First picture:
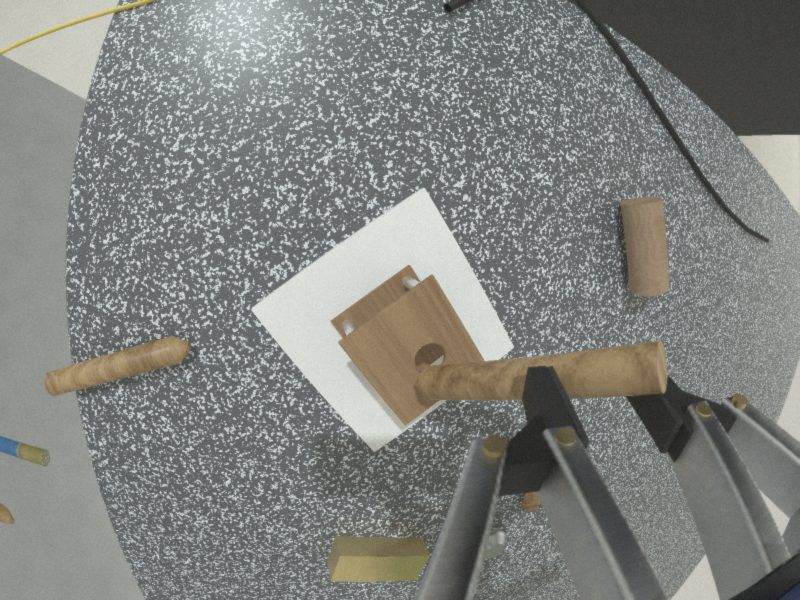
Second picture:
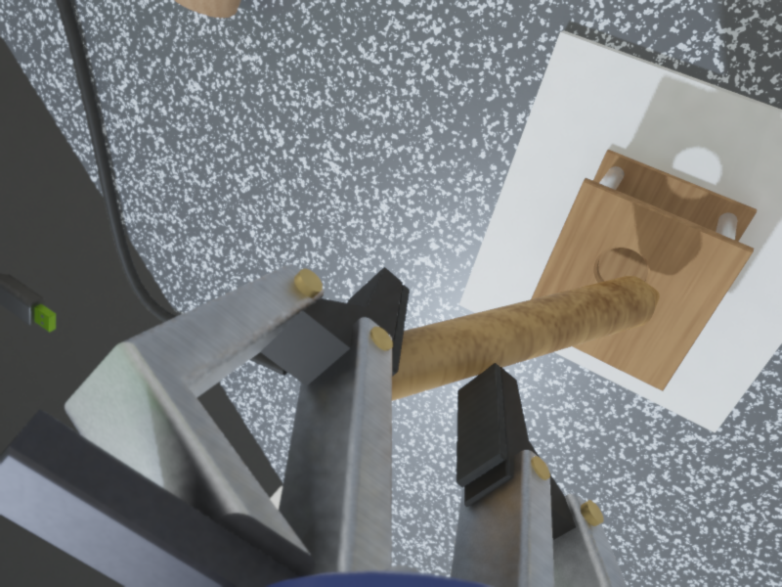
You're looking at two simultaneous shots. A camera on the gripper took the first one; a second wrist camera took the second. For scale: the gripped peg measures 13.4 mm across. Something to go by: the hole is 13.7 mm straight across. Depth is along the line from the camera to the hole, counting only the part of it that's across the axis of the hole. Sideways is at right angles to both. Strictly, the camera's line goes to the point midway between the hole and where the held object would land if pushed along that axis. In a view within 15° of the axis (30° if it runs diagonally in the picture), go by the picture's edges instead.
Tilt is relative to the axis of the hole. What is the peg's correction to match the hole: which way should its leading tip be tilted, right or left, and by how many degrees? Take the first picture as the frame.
Right, 32 degrees
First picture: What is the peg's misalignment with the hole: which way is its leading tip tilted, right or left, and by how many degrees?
Left, 32 degrees
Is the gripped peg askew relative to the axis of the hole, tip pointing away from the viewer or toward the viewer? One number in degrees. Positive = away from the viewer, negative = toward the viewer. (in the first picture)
2
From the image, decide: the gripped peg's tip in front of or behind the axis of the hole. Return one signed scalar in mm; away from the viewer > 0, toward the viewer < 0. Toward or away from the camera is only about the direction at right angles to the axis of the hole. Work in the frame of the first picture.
0
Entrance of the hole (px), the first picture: [430, 359]
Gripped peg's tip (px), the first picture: [418, 382]
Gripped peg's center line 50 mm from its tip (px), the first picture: [525, 378]
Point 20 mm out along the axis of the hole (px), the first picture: [449, 379]
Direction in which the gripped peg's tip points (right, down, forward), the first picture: [-0.63, 0.18, 0.76]
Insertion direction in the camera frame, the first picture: [-0.28, -0.22, 0.93]
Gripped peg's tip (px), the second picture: [653, 295]
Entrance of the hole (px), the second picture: [621, 271]
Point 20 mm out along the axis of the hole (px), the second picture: [607, 302]
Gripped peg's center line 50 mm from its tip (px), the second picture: [507, 335]
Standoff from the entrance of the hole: 7 mm
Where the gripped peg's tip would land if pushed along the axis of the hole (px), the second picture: [657, 283]
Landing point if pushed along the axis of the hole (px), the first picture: [413, 375]
